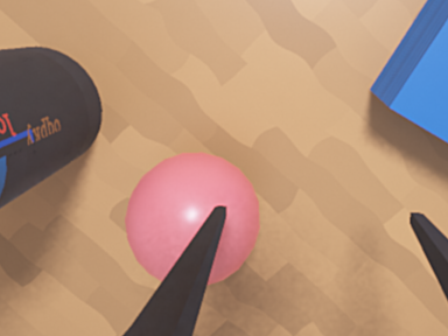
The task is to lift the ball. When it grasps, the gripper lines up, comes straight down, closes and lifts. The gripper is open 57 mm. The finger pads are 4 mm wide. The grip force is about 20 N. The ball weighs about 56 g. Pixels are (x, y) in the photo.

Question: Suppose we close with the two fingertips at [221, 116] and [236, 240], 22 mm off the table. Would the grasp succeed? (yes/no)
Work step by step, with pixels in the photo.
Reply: Way in: a finger hits the ball at [225, 270].
Answer: no
